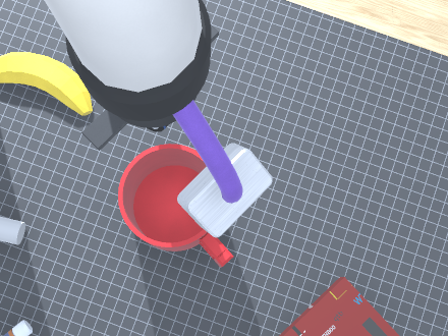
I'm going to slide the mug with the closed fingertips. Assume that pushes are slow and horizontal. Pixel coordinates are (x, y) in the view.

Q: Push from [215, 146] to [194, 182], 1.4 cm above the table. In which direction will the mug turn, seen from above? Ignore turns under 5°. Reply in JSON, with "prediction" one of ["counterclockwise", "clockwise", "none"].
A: {"prediction": "none"}
